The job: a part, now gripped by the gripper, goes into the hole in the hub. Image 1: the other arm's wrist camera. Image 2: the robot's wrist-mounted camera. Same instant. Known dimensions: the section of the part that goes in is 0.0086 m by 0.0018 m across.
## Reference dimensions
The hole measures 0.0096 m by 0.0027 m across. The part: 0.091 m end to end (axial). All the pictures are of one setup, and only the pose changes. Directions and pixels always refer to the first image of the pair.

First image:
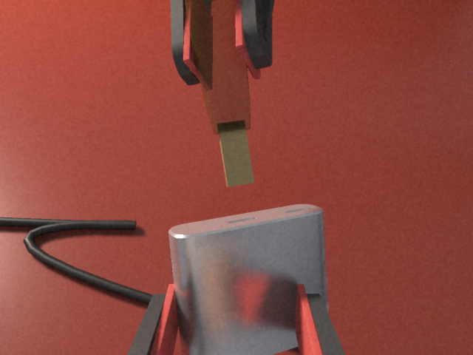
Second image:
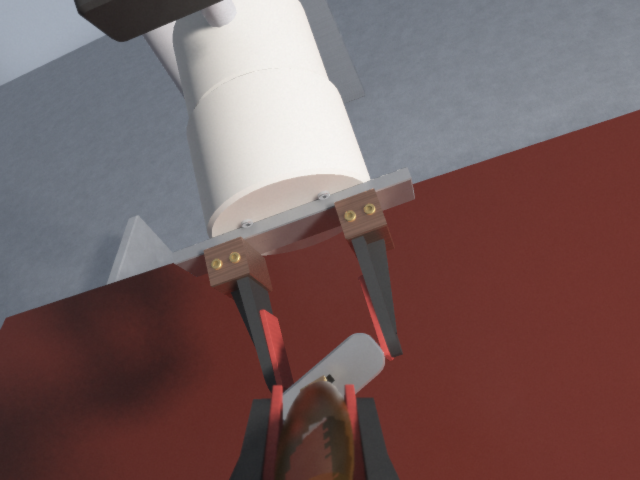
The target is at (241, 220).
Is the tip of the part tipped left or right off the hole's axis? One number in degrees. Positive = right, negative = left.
4

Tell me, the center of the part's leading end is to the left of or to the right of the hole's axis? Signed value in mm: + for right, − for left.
0.8

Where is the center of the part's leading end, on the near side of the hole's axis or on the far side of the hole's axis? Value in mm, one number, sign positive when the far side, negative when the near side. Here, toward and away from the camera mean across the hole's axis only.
-2.0

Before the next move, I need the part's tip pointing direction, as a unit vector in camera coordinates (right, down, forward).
[0.16, 0.99, 0.01]

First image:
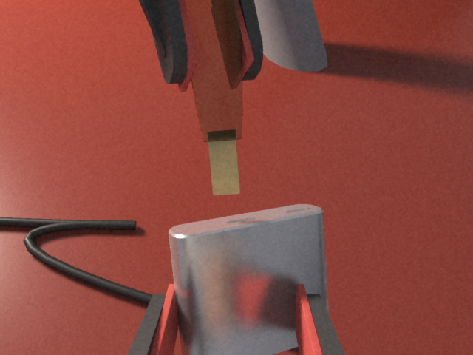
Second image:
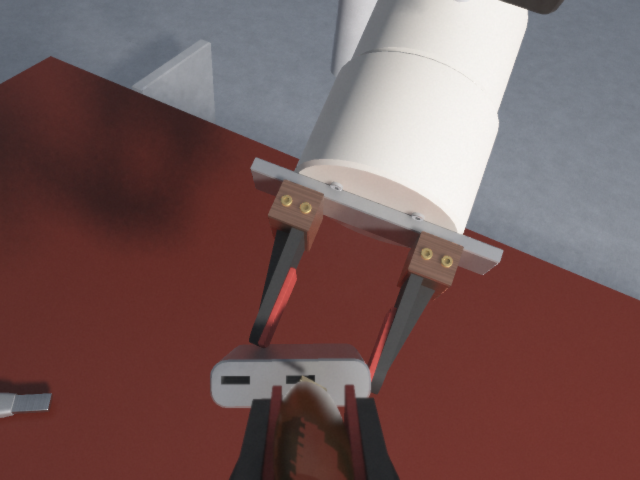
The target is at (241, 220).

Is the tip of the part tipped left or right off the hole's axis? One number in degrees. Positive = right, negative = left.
0

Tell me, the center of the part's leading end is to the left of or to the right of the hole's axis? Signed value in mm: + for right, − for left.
-3.9

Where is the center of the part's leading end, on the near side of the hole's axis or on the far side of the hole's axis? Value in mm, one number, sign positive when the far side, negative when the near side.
-1.6

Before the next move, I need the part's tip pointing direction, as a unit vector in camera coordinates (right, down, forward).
[0.08, 0.99, 0.14]

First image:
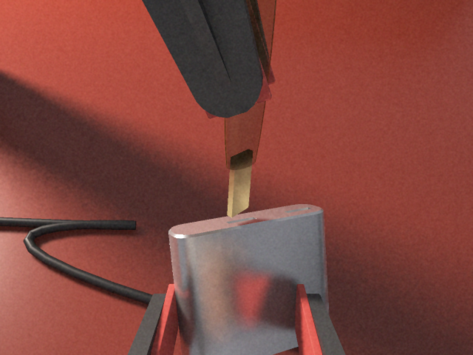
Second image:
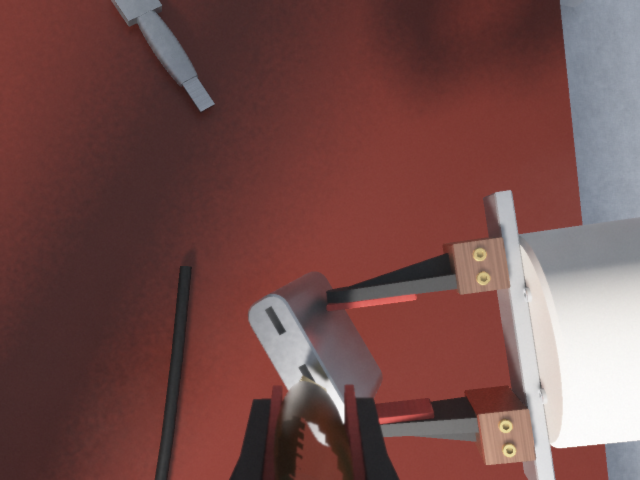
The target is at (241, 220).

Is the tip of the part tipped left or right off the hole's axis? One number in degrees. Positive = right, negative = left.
-8

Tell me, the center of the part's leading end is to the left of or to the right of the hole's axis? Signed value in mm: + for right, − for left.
-0.8

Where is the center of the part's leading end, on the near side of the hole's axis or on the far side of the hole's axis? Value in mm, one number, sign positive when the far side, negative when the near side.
-2.4

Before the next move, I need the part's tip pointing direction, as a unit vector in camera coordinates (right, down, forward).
[-0.06, 0.89, 0.46]

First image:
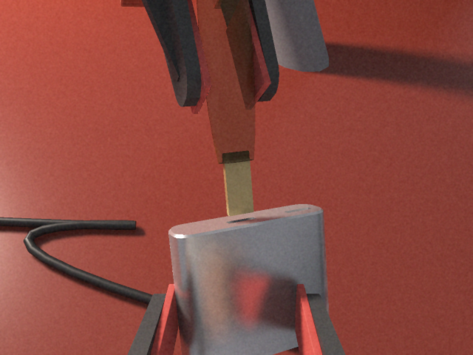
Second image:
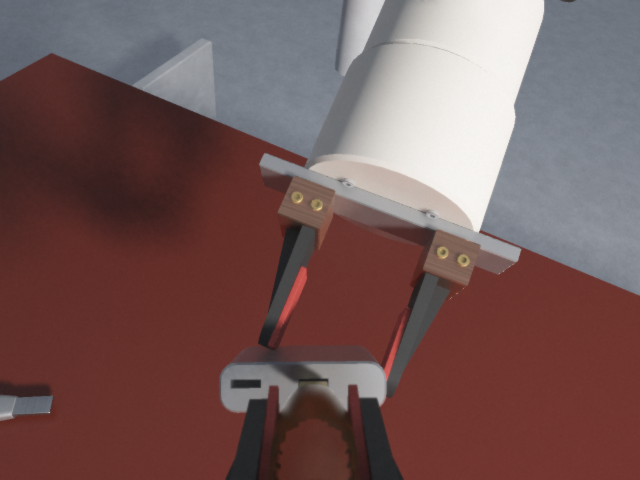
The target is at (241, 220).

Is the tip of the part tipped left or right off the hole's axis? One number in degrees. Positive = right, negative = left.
0

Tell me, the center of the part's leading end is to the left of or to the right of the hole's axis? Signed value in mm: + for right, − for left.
0.0

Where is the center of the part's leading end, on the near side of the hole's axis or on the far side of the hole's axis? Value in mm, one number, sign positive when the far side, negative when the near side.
0.0

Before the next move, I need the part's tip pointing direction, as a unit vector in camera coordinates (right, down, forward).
[0.08, 0.99, 0.14]

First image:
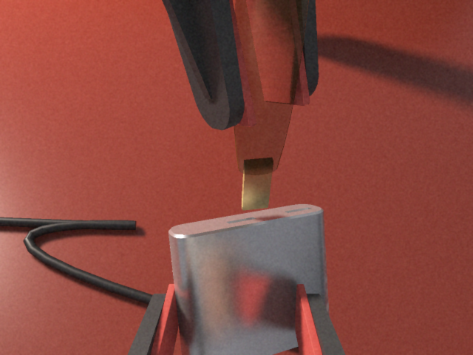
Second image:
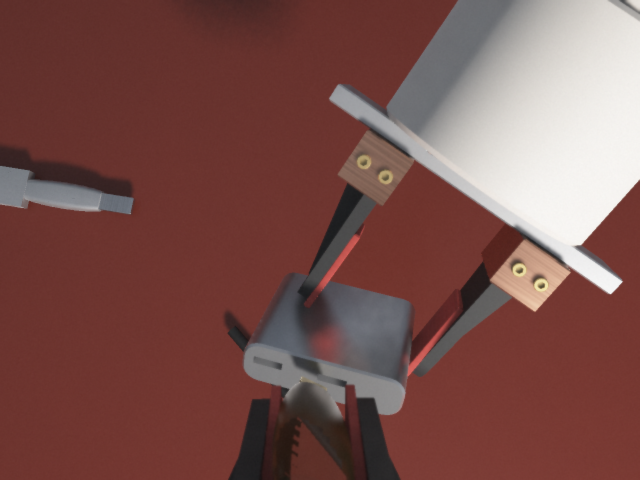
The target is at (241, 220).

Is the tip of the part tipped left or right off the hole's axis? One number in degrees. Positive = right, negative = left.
-6

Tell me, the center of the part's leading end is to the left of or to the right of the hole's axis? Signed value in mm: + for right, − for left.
4.8

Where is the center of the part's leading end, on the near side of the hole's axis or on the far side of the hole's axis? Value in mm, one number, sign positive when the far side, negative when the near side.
2.3

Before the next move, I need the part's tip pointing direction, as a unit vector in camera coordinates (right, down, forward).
[-0.03, 0.74, 0.67]

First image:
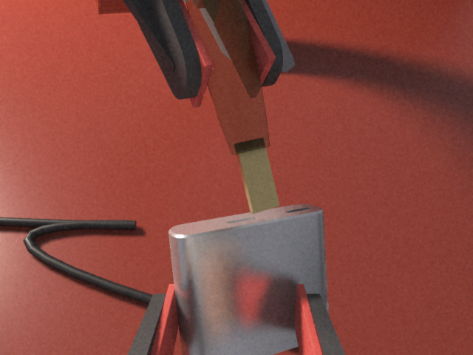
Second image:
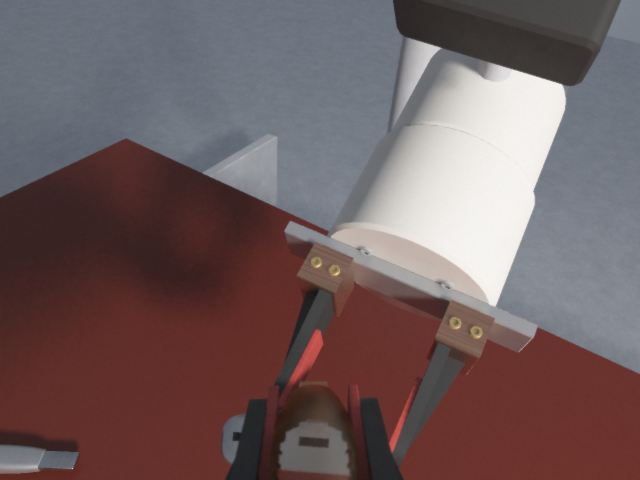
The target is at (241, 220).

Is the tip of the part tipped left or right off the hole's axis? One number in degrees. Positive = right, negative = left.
9

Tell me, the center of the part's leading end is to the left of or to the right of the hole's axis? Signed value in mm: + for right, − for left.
7.6

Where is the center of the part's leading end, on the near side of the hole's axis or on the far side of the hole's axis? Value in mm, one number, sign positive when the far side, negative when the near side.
-16.1

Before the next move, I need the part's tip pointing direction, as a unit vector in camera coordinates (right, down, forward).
[0.24, 0.97, 0.02]
